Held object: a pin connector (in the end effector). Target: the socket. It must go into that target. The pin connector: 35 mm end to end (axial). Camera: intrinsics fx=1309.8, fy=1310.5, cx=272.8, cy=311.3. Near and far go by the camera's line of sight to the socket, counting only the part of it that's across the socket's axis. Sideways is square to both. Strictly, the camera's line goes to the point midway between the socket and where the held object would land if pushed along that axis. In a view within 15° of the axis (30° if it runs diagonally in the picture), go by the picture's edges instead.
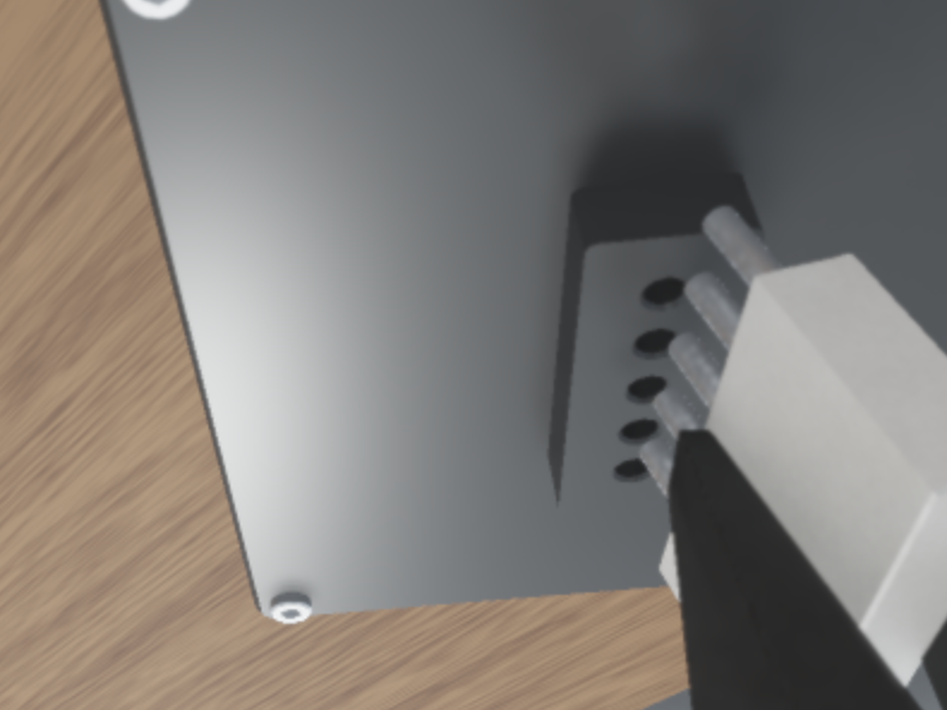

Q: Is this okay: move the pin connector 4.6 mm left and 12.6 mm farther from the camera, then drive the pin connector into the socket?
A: Not yet. Swing the pin connector's rear end 16° left, pivoting on its leading end. Turn it 6° counterclockwise, as seen from its rear end. Then make that move, and push it straight in.
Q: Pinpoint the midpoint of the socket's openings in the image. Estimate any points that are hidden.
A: (648, 390)
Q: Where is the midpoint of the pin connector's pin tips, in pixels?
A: (683, 343)
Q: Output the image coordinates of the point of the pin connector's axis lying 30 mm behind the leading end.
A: (862, 590)
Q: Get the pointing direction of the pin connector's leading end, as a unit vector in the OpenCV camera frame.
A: [-0.28, -0.67, 0.69]
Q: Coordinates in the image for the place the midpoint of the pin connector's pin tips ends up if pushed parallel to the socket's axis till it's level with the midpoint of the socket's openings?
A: (673, 310)
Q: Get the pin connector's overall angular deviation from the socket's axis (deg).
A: 16°
